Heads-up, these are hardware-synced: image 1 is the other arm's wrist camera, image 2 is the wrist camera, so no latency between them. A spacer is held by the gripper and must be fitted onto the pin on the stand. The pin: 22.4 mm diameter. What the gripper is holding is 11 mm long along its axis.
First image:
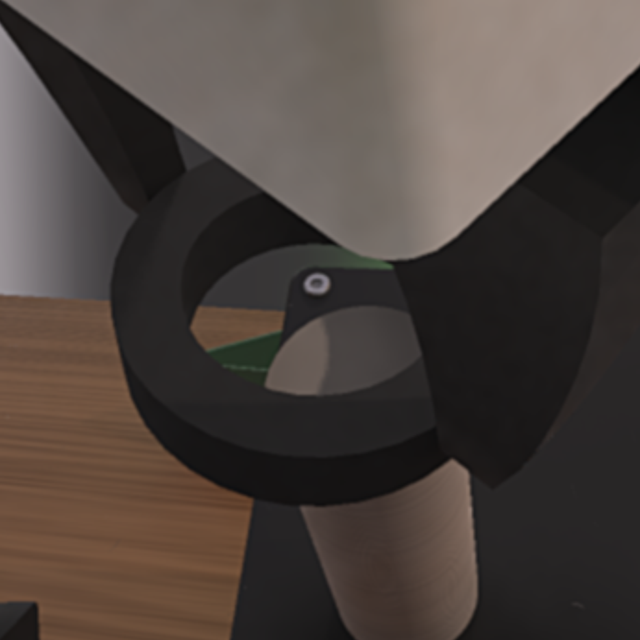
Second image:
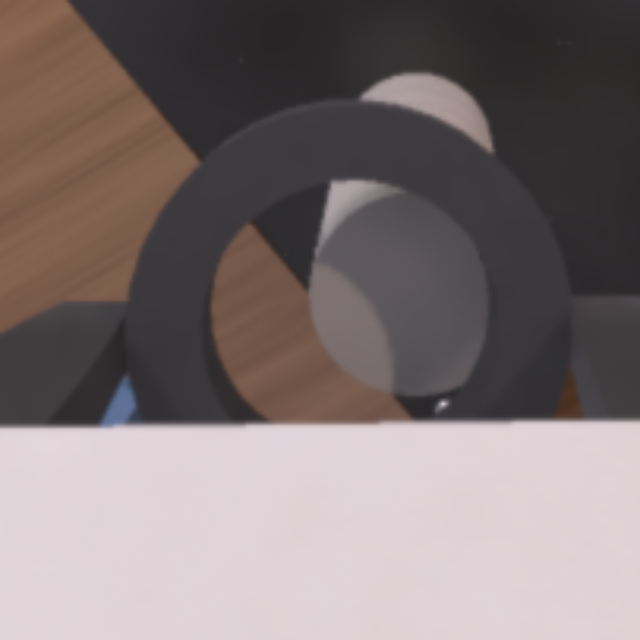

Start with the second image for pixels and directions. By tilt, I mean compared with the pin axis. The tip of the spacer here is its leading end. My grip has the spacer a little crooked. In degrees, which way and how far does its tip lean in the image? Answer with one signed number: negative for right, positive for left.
2°
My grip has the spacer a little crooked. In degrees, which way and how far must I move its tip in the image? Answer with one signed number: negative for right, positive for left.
-2°
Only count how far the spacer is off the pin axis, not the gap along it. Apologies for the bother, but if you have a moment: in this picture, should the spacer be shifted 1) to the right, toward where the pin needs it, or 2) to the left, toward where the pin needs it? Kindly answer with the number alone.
1
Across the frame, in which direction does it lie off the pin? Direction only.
left
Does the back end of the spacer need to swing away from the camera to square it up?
Yes
